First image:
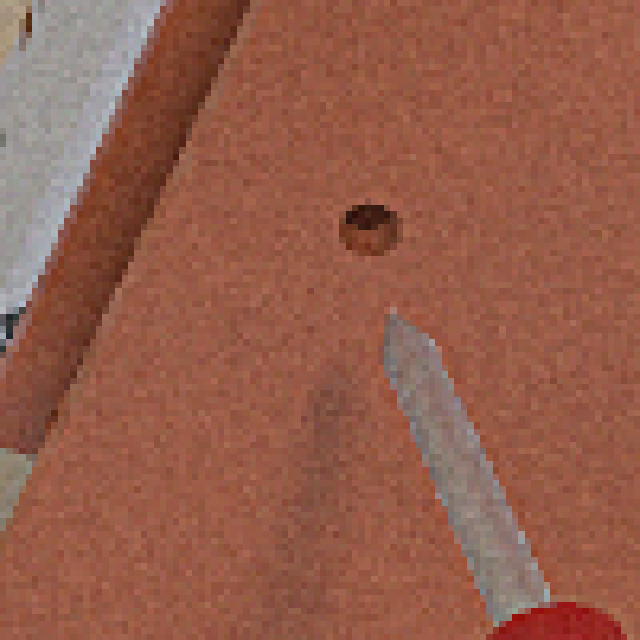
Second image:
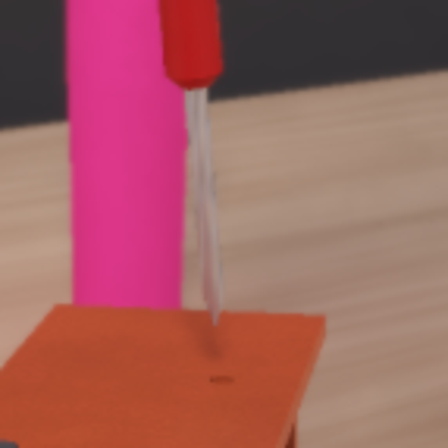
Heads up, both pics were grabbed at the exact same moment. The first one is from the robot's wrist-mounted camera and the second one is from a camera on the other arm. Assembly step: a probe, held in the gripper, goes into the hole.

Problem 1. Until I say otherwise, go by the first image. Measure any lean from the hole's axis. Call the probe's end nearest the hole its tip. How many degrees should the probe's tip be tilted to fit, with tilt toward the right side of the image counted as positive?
7°
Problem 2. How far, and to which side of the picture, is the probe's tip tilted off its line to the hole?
7° to the left
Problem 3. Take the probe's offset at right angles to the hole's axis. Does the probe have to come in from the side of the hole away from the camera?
Yes
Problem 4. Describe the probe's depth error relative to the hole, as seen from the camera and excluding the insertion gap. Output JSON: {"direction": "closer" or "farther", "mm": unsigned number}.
{"direction": "farther", "mm": 1}
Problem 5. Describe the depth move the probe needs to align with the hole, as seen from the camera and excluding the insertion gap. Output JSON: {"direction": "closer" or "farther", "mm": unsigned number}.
{"direction": "closer", "mm": 1}
